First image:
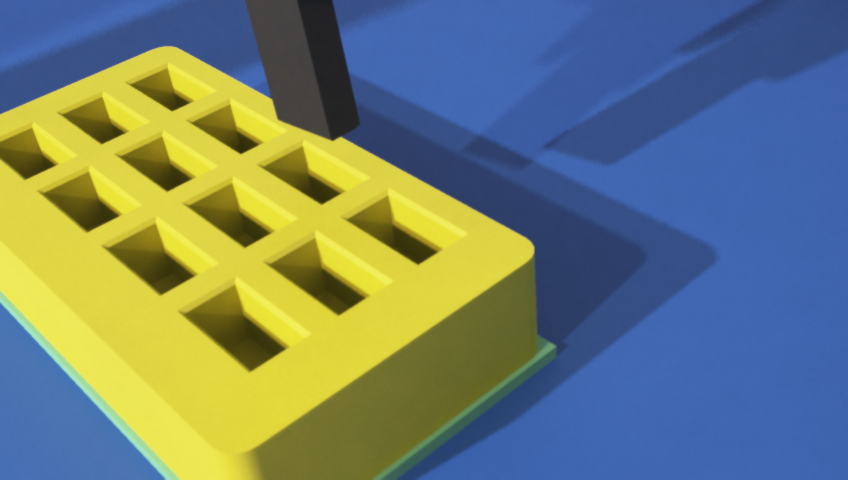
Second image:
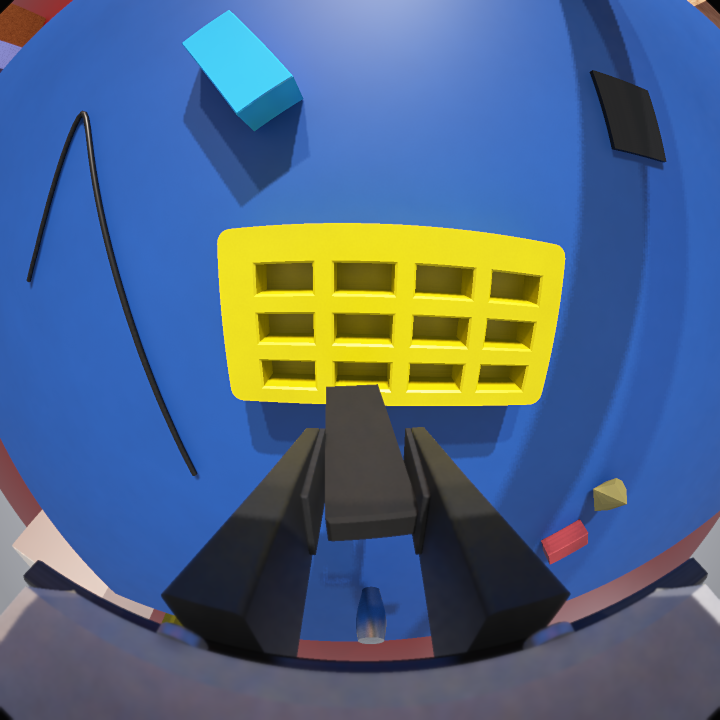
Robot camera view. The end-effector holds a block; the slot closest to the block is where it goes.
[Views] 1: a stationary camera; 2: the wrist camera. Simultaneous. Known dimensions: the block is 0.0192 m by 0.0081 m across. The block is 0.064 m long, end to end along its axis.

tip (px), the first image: (319, 125)
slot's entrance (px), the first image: (311, 170)
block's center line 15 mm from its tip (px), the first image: (303, 62)
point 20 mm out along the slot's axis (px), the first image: (296, 92)
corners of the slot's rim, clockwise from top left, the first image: (261, 164), (302, 142), (364, 177), (322, 201)
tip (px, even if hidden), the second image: (352, 394)
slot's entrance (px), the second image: (362, 376)
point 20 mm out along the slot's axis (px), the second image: (361, 399)
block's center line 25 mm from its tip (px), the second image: (357, 430)
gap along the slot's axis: 12 mm
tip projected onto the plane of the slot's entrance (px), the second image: (353, 380)
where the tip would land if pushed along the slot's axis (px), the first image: (327, 173)
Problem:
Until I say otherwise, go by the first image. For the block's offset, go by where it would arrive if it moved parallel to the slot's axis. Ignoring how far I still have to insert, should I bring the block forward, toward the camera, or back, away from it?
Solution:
I should bring it back.
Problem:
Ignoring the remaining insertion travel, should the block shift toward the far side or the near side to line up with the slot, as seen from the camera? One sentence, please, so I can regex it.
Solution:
It should shift toward the far side.
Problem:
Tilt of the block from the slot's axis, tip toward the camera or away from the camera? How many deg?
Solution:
5° toward
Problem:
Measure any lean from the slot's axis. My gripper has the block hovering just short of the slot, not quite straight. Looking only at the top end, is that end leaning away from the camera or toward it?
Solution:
Away from the camera.
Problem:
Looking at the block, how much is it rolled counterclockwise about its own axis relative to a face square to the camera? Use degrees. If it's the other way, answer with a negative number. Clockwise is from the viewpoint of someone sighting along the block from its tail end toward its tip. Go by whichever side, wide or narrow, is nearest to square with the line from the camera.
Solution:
32
